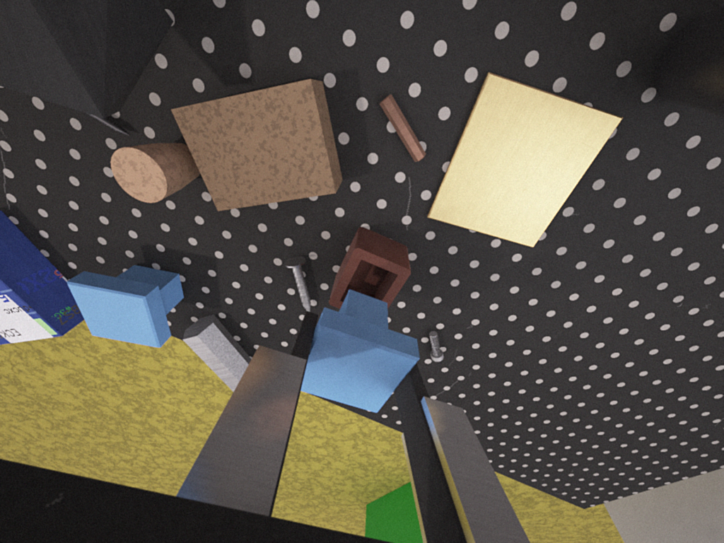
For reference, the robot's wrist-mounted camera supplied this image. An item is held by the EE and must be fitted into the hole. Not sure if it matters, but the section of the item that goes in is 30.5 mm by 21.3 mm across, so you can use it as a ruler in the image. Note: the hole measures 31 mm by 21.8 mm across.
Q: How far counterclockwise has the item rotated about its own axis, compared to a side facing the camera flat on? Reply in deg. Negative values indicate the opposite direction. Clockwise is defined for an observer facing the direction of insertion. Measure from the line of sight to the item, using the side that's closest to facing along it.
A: -17

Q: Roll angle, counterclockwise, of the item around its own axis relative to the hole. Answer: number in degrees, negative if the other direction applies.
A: 2

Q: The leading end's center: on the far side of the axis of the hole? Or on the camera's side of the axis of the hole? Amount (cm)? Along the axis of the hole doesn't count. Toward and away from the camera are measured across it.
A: Far side, 1.1 cm

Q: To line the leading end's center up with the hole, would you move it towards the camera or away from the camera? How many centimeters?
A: Towards, 1.1 cm

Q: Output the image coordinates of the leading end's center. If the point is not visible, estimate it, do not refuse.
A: (358, 315)

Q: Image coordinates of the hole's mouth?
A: (367, 288)

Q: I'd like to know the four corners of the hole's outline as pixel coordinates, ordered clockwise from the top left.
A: (361, 259), (398, 274), (373, 313), (339, 300)

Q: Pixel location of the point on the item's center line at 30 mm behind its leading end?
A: (353, 358)

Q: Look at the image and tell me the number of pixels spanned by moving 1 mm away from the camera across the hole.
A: 1.4

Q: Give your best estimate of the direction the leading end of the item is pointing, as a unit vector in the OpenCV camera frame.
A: [0.06, -0.53, 0.85]

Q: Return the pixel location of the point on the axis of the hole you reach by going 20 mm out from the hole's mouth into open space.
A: (365, 312)

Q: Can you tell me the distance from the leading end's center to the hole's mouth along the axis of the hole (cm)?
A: 1.0 cm

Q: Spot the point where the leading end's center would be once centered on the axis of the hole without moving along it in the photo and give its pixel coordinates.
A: (366, 299)

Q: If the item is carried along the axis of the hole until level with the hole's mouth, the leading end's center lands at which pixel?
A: (359, 303)
